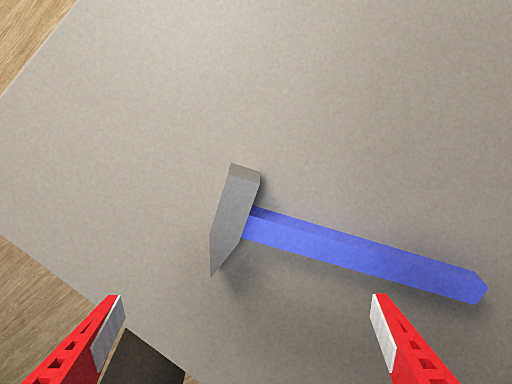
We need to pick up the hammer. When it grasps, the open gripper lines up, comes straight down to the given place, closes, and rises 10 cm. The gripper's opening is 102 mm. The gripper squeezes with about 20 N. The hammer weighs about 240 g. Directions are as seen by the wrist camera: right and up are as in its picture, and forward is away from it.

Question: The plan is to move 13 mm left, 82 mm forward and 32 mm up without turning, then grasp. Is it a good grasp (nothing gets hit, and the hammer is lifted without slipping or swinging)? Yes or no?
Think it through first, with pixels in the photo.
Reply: Open fingertips: [149, 216] and [308, 214]
Their height above the table: 24 mm
Way in: clear.
Between the pads: nothing. They close 4 mm short of it.
Answer: No
